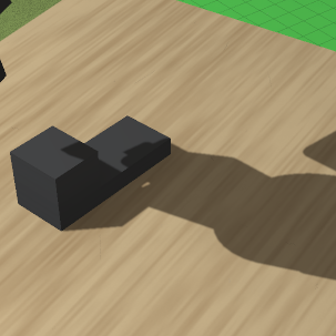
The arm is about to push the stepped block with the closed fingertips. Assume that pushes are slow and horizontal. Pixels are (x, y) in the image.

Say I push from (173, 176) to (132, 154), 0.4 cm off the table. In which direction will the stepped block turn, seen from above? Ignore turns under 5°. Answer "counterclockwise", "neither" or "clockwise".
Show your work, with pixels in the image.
In the image, it goes mostly left.
The center of mass is at (80, 169). Projected to the push's height, it's at (81, 183).
The push's line passes above the center of mass.
Pushing left, above the center of mass, turns it counterclockwise.
Answer: counterclockwise
